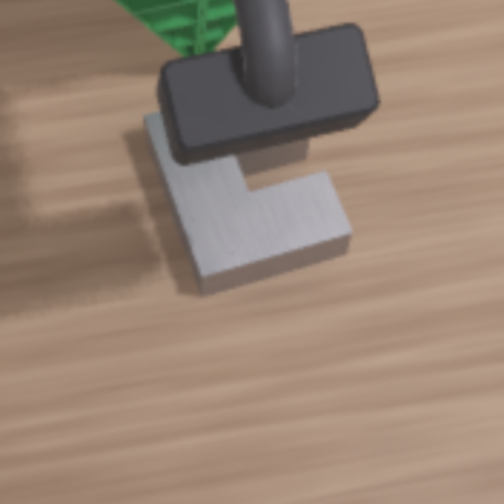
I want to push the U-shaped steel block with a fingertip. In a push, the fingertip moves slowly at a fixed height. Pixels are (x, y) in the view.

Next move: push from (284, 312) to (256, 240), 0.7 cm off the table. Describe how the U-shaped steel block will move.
It slides along with almost no turn.
